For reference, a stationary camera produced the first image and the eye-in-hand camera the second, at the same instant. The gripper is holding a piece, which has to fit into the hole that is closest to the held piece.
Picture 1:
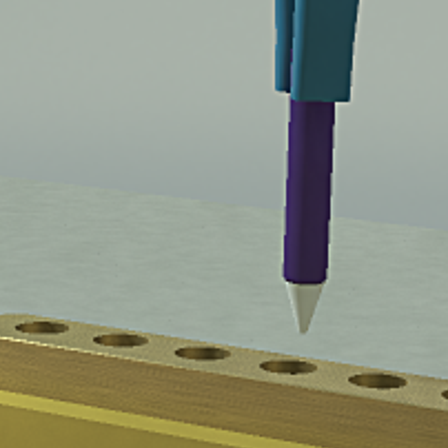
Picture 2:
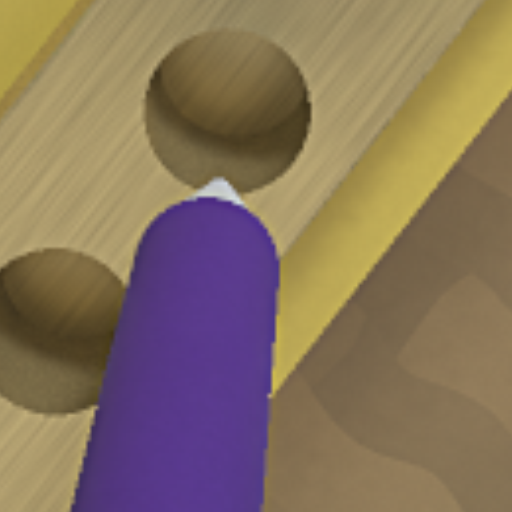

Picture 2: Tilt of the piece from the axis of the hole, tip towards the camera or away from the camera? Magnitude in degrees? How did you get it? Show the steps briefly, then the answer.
If it were straight, the piece would be seen about 23° from end-on
It's seen about 23° from end-on
Its tail end leans 23 - 23 = 0°
Final answer: 0 deg
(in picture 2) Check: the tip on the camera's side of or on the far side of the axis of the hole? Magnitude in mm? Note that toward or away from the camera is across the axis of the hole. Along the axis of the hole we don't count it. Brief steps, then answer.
Picture 2: tip at (219, 190), hole at (227, 112)
Picture 1: tip at (302, 333), hole at (288, 366)
Let g be the gap along the axis, d the offset away from picture 2's camera, and s the offset to the right in picture 2
s ≈ 0.5 mm
In picture 2 it looks 7.2 mm out along the axis: 0.36 g + 0.93 d = 7.2
In picture 1 it looks 10.2 mm out along the axis: 0.97 g + 0.01 d + 0.24 s = 10.2
Solving: g = 10.4 mm, d = 3.7 mm
Final answer: 3.7 mm to the far side
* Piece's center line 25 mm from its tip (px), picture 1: (306, 249)
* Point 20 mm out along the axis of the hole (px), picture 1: (291, 300)
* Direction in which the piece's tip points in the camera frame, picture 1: [-0.04, 0.96, 0.29]
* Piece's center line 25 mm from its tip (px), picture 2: (198, 317)
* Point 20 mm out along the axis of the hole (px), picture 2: (213, 194)
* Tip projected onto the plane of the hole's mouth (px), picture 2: (226, 148)
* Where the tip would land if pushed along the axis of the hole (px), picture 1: (301, 366)
